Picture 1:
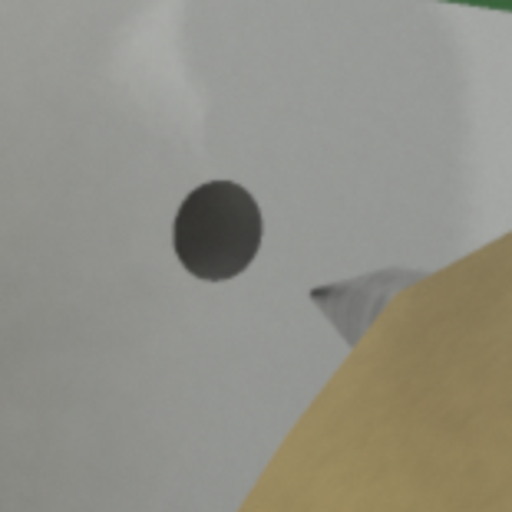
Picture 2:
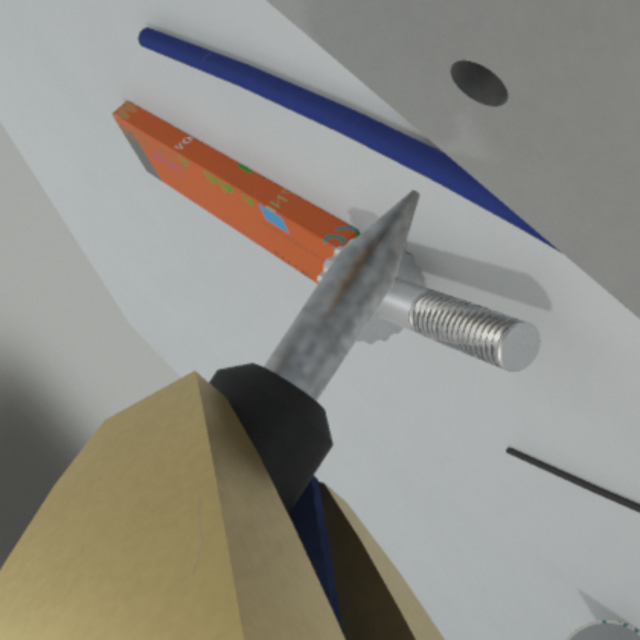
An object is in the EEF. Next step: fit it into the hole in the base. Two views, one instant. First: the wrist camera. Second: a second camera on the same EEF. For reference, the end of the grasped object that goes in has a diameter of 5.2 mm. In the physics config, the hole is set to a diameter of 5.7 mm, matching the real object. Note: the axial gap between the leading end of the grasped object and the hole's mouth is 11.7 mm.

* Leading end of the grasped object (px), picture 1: [316, 294]
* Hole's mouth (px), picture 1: [218, 230]
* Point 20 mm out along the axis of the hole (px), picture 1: [434, 278]
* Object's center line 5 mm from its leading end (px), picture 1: [367, 310]
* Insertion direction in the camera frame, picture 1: [-0.61, -0.09, 0.79]
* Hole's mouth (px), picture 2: [478, 83]
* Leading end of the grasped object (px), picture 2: [415, 192]
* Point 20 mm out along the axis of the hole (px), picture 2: [340, 264]
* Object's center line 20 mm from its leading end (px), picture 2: [285, 390]
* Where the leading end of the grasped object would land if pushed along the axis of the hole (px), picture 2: [498, 84]
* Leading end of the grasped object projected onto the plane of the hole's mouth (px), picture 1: [198, 265]
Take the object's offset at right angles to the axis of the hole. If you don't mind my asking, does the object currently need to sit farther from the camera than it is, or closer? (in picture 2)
farther
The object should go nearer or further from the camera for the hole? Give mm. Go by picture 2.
Further, 1.7 mm.
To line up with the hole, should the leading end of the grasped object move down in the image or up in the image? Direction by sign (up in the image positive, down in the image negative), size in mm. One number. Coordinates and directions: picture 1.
2.1
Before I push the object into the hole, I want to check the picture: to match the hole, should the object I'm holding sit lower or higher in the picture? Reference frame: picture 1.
higher
